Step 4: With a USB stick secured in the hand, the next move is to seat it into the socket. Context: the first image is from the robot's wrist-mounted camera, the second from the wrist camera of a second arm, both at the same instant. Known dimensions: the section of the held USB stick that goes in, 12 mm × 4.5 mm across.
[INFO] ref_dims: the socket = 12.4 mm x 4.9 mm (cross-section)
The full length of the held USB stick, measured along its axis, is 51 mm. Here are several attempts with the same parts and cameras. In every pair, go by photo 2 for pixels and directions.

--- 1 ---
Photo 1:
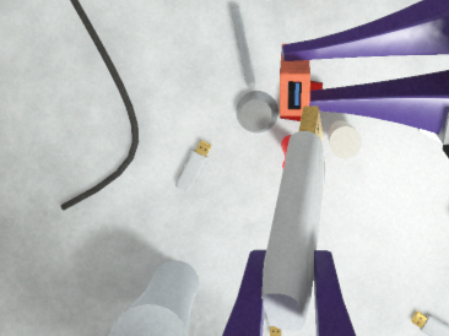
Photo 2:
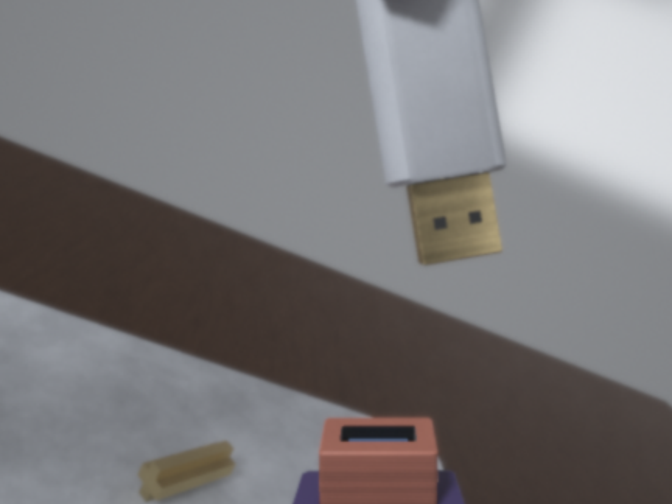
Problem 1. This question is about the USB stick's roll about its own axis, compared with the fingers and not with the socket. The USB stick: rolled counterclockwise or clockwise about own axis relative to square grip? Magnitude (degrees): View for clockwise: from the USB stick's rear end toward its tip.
Counterclockwise, 9°

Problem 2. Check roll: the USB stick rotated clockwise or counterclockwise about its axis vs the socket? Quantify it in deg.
Counterclockwise, 8°
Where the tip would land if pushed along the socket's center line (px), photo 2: (457, 451)

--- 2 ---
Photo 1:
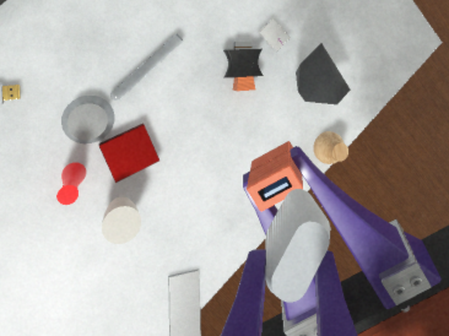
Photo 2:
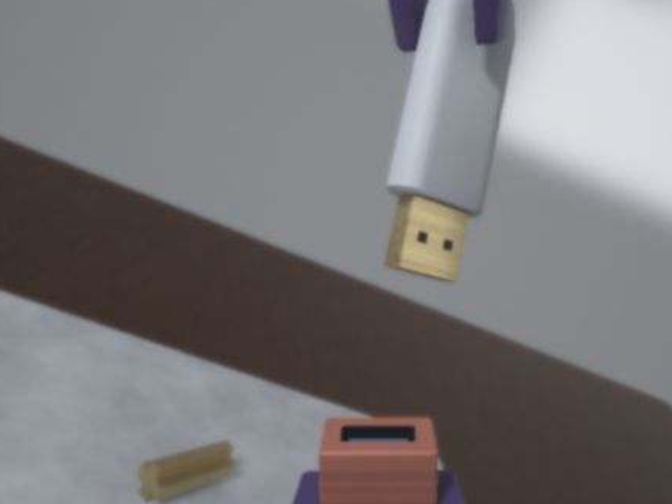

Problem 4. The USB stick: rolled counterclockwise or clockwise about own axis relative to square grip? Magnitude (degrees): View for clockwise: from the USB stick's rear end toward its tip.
Clockwise, 29°

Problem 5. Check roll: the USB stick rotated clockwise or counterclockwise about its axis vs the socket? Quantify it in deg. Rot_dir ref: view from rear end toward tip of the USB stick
Counterclockwise, 30°
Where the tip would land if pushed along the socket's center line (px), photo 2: (419, 424)
